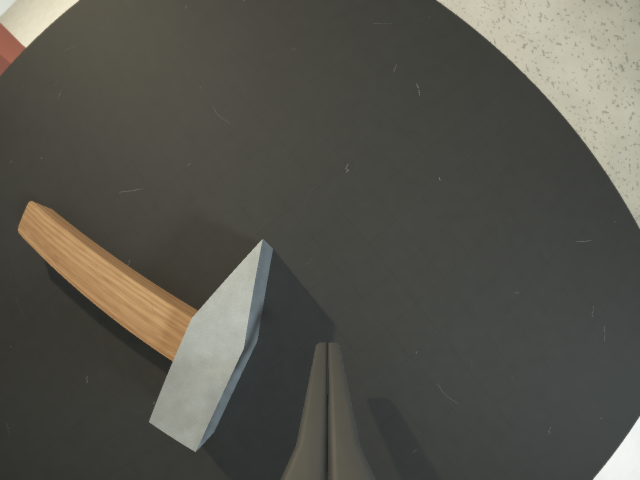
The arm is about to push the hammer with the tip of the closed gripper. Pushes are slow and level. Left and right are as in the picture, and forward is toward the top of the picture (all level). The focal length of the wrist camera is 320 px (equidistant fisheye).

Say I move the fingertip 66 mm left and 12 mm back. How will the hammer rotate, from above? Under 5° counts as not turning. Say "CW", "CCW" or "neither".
neither
